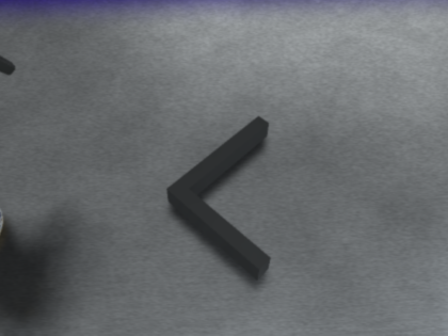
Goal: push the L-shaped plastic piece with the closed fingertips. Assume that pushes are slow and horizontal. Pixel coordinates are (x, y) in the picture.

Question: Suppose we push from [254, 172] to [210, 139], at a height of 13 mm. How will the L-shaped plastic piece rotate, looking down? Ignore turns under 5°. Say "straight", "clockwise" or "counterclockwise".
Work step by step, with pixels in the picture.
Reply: In the picture, it goes mostly left.
The center of mass is at [221, 189].
The push's line passes above the center of mass.
Pushing left, above the center of mass, turns it counterclockwise.
Answer: counterclockwise
